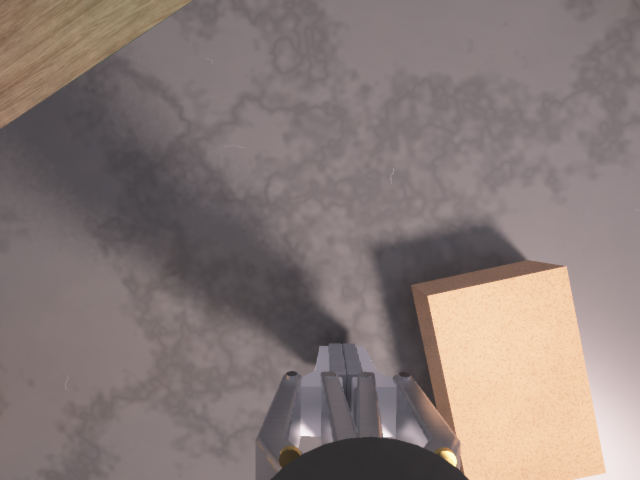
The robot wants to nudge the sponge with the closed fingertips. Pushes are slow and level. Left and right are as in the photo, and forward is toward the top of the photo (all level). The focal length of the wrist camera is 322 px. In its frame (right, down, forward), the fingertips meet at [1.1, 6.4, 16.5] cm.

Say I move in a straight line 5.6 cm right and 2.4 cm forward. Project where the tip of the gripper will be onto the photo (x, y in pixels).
[451, 318]

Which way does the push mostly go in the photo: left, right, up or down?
right

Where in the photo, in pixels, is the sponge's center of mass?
[500, 371]

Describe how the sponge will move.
It slides, and turns clockwise by about 25° (seen from above).
